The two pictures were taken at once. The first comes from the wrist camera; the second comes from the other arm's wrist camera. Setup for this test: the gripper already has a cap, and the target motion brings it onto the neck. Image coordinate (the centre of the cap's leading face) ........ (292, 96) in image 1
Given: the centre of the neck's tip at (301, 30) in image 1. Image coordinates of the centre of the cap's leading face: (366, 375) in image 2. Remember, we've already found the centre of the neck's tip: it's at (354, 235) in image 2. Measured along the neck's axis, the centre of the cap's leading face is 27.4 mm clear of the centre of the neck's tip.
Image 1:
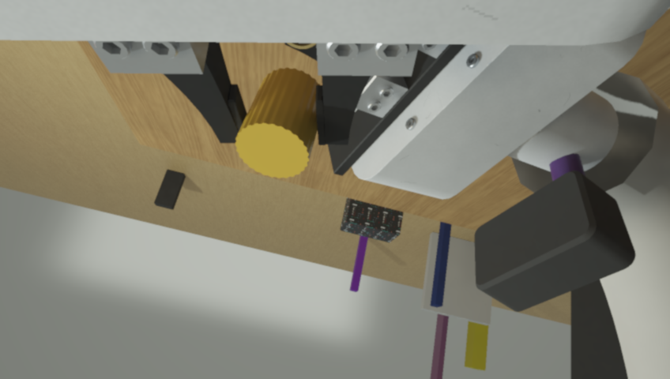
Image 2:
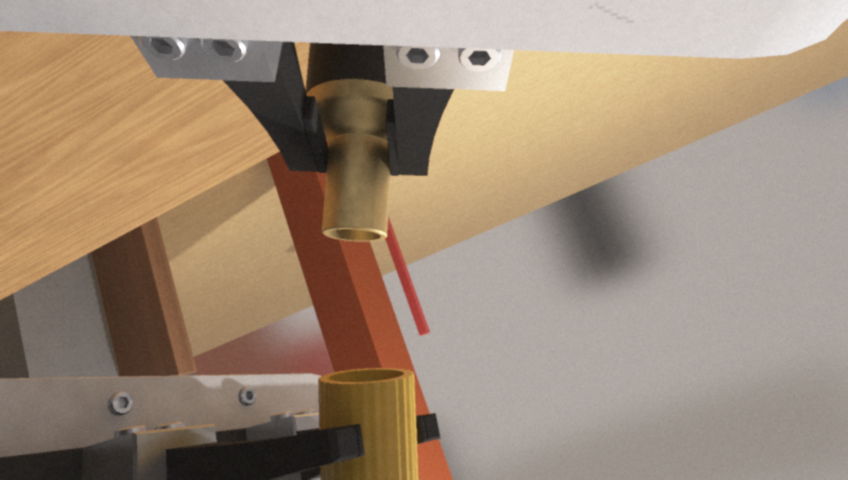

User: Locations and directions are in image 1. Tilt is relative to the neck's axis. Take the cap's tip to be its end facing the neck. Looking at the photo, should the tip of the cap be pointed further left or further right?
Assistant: It should be pointed further left.
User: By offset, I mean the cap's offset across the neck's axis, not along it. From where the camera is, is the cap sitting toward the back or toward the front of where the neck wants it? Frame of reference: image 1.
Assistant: back
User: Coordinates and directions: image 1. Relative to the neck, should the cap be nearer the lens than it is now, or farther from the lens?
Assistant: Nearer
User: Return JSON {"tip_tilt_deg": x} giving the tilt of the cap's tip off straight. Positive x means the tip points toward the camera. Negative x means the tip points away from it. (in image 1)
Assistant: {"tip_tilt_deg": 2}
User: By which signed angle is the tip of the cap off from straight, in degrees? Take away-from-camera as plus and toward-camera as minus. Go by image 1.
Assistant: -2°
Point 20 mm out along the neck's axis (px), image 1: (296, 66)
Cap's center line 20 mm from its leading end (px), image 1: (274, 146)
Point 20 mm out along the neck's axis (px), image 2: (347, 334)
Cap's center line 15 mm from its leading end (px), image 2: (369, 457)
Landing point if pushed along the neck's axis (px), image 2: (374, 233)
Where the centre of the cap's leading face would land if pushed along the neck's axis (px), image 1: (300, 44)
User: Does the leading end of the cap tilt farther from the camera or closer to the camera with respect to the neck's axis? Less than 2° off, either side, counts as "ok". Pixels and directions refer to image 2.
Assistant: Closer
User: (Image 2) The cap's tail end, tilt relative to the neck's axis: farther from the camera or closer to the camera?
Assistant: Farther
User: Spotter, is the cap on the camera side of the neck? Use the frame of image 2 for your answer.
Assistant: Yes
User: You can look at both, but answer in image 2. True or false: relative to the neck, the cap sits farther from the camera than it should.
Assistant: False
